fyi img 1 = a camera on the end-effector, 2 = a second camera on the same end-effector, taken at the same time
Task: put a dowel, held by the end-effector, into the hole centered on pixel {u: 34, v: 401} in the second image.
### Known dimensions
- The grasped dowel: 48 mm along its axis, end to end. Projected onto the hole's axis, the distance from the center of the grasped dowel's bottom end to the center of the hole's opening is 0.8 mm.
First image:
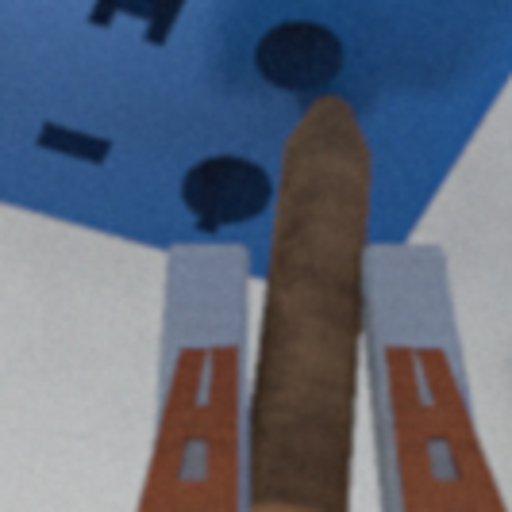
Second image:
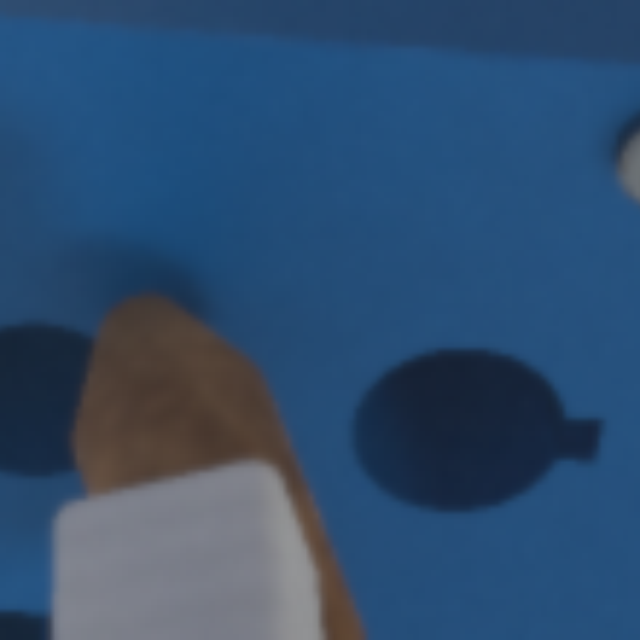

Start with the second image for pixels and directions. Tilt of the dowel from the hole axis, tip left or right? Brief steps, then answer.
Tip at (138, 325)
10 mm back along its center line: (186, 463)
If it were straight, that would be at (139, 459)
The difference has a component of 47.3 px right
At about 17.92 px/mm, that's 47.3 / 17.92 = 2.6 mm
Its rear end leans asin(2.6 / 10) = 15° that way, so its tip points left
So: left
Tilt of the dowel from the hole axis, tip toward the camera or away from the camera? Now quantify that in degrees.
toward, 4°
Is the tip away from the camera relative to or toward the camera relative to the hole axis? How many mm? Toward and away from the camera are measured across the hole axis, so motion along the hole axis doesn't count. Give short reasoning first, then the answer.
The second image: tip at (138, 325), hole at (34, 401)
The first image: tip at (332, 107), hole at (299, 56)
Let g be the gap along the axis, d the offset away from the second image's camera, and s the offset to the right in the second image
s ≈ 6.1 mm
In the second image it looks -4.3 mm out along the axis: 0.71 g + 0.7 d - 0.02 s = -4.3
In the first image it looks 6.7 mm out along the axis: 0.66 g - 0.28 d + 0.7 s = 6.7
Solving: g = 0.8 mm, d = -6.8 mm
So: toward, 6.8 mm
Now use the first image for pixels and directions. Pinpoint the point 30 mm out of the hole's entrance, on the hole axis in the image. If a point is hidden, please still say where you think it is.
(310, 246)
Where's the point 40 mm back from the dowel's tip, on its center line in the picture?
(300, 435)
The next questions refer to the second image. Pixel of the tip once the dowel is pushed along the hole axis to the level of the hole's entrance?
(138, 315)
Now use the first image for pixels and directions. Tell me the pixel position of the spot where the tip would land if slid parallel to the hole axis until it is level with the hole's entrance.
(331, 102)
